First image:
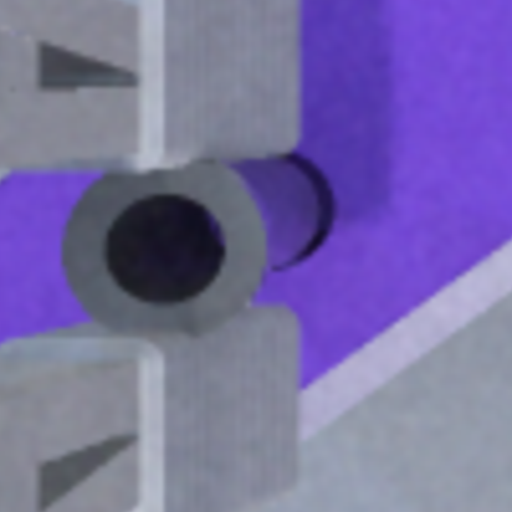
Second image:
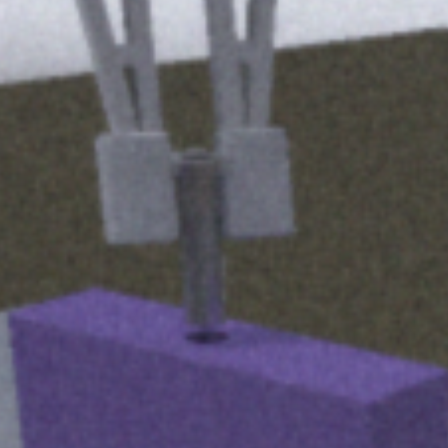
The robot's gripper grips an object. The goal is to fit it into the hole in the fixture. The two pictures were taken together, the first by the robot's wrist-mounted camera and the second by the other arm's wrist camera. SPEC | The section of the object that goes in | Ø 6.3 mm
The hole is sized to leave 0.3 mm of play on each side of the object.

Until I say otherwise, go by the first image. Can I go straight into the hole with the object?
Yes. It's lined up and straight, so slide it straight in.
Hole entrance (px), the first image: [269, 209]
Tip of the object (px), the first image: [257, 212]
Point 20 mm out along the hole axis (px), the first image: [198, 239]
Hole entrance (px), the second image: [206, 336]
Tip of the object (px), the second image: [205, 321]
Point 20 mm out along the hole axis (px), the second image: [198, 201]
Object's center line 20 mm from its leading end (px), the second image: [197, 184]
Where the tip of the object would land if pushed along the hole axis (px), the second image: [206, 336]
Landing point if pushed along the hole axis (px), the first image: [264, 209]

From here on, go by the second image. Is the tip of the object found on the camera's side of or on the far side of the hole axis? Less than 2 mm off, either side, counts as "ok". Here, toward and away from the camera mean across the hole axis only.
ok
